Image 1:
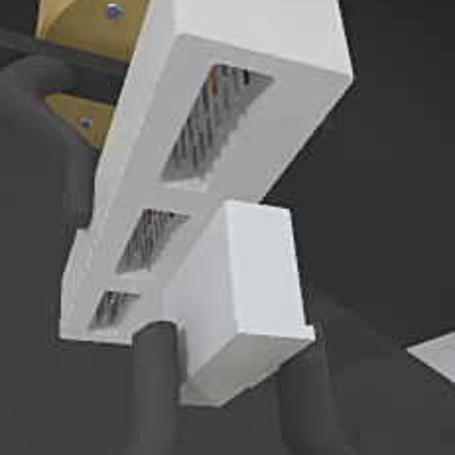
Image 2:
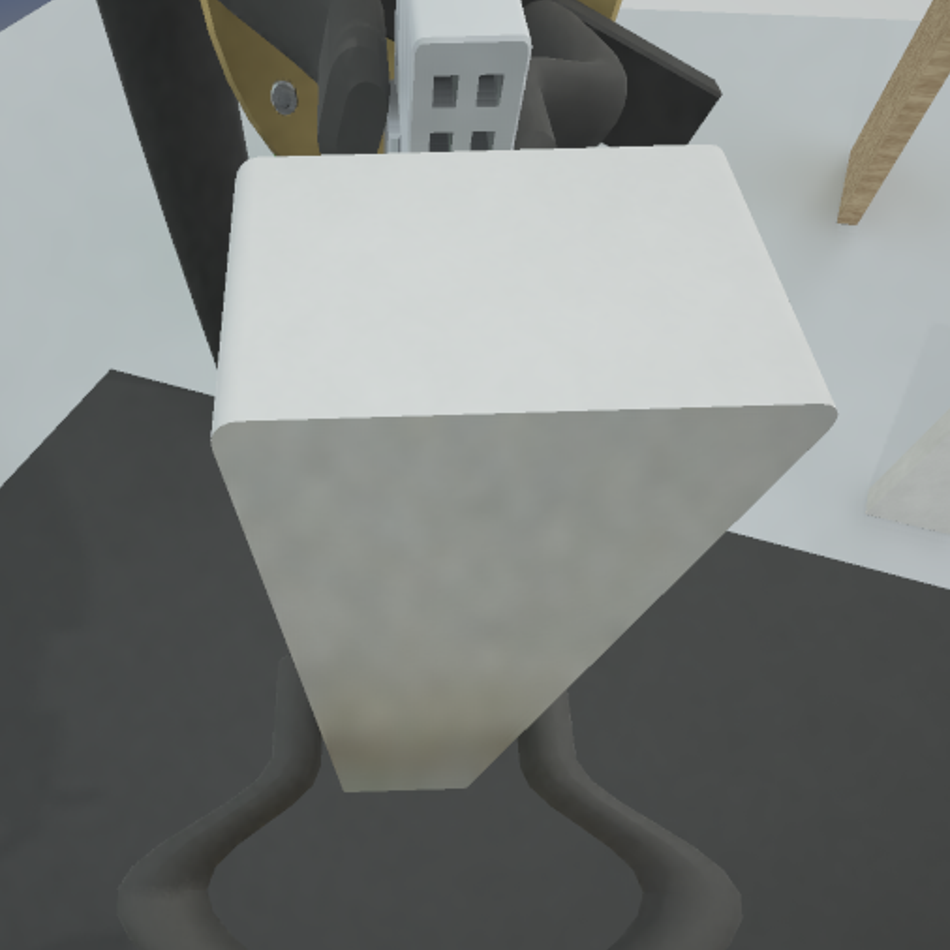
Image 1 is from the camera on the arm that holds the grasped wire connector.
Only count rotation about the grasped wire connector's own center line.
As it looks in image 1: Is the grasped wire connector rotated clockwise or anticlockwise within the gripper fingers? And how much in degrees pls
19.8° clockwise
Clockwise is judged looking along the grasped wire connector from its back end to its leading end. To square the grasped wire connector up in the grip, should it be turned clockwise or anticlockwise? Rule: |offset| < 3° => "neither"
anticlockwise
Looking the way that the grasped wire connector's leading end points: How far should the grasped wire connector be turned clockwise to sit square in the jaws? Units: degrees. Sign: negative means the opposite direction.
-19.8
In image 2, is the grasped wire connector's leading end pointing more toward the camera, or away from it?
toward
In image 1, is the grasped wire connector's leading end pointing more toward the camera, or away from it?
away
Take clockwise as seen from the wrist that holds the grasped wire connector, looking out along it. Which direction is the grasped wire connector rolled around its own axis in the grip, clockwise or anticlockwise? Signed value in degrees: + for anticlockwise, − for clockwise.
-19.8
